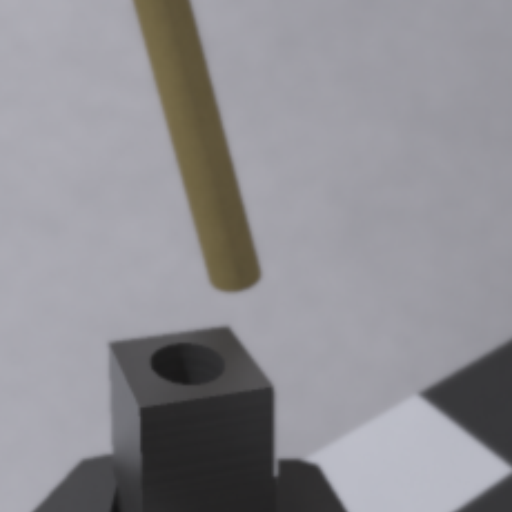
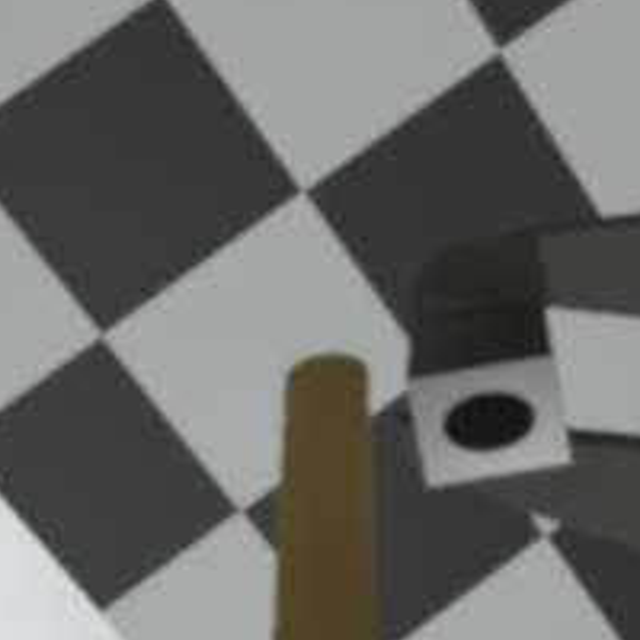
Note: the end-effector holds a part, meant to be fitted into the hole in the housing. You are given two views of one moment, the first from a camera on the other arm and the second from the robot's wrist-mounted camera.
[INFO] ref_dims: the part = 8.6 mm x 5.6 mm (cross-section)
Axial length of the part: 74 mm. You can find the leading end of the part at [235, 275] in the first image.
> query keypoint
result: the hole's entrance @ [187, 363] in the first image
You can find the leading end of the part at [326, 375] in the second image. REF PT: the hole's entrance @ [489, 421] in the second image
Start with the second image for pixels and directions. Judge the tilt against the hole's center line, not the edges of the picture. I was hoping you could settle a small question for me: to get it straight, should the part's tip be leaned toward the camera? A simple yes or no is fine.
No

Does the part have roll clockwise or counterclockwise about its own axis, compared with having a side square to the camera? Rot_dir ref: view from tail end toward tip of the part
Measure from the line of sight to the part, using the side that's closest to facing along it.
Counterclockwise

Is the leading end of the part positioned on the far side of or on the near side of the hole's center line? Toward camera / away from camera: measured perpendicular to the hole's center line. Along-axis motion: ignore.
Near side

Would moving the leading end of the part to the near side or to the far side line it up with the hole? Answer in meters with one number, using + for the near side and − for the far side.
-0.0050

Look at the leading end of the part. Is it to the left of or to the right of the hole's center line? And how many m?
Left, 0.0168 m

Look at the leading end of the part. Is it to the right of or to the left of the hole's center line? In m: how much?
Left, 0.0168 m

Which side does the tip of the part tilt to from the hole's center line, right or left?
Left

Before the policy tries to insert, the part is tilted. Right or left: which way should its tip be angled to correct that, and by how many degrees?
Right, 4 degrees
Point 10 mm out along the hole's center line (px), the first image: [185, 259]
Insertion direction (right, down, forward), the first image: [0.01, 0.99, 0.15]
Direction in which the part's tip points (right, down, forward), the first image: [0.23, 0.95, 0.24]
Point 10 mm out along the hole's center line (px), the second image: [491, 463]
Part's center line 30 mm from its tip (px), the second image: [324, 579]
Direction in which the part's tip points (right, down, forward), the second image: [-0.06, -0.51, 0.86]
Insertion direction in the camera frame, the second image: [0.00, -0.29, 0.96]
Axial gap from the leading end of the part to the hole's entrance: 0.0023 m
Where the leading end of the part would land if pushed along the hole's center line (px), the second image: [328, 367]
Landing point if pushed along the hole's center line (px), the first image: [235, 296]

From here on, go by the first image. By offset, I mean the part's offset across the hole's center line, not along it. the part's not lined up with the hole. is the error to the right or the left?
to the right

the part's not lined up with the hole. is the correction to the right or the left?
to the left
